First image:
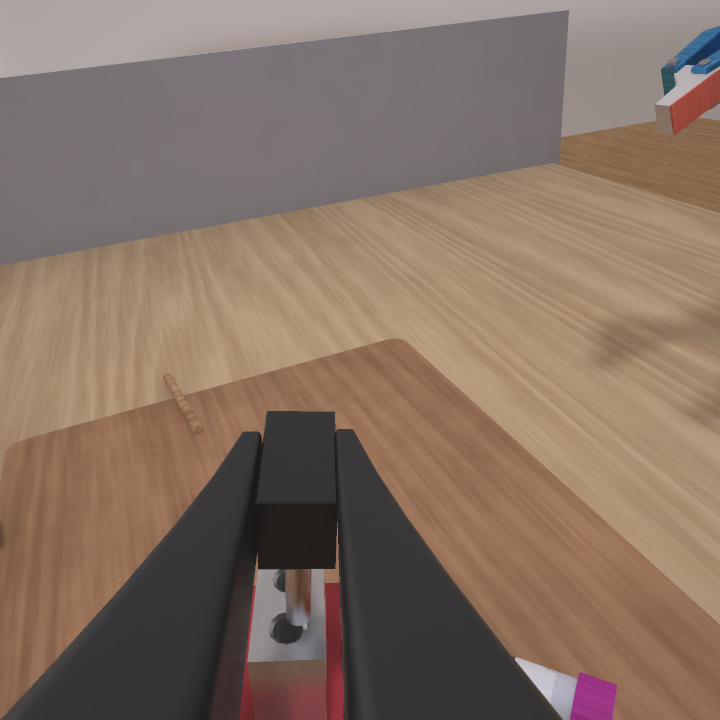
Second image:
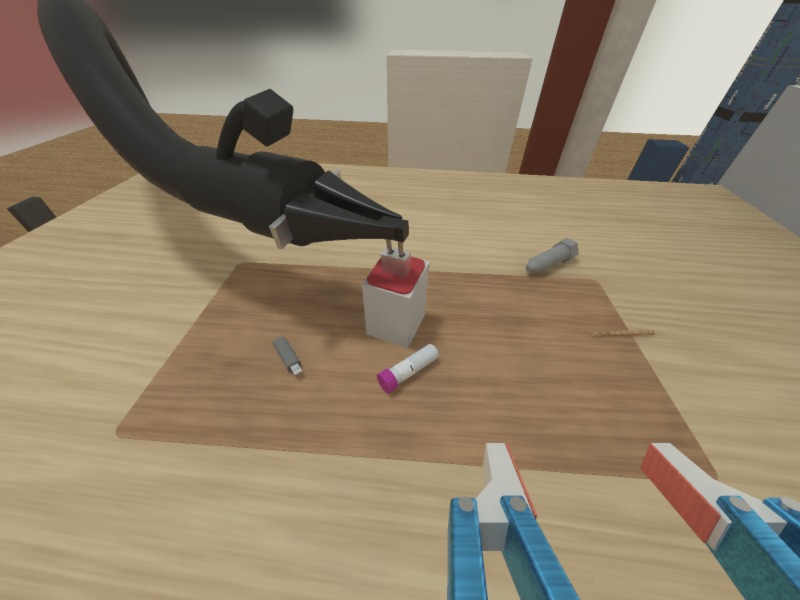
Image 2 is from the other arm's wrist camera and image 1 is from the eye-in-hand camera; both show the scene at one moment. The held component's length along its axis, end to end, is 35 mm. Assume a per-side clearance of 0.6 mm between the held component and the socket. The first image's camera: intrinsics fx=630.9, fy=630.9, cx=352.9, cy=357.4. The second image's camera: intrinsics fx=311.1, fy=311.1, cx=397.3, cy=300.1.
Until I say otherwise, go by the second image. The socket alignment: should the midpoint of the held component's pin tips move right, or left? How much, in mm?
0 mm

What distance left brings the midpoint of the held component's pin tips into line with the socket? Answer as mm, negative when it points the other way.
0

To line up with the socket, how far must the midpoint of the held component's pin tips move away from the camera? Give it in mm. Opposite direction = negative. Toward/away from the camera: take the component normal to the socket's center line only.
2

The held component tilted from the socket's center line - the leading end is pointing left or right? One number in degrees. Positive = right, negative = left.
2

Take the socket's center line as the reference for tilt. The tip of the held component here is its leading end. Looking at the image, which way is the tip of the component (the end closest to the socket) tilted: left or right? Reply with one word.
right

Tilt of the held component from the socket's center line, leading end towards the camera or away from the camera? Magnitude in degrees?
Away, 1°

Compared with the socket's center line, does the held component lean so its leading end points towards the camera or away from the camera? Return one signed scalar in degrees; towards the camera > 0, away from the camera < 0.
-1
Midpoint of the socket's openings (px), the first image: (289, 602)
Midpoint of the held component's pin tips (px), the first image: (299, 590)
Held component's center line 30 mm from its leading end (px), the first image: (298, 475)
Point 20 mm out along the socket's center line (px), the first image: (283, 528)
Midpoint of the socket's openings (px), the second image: (395, 253)
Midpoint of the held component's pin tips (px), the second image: (395, 252)
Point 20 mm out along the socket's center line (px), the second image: (395, 236)
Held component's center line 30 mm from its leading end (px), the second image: (393, 226)
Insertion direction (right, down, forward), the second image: [0.03, 0.66, 0.75]
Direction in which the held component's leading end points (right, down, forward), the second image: [0.07, 0.64, 0.76]
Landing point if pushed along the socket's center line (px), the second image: (395, 254)
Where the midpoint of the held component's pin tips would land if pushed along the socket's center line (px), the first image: (300, 599)
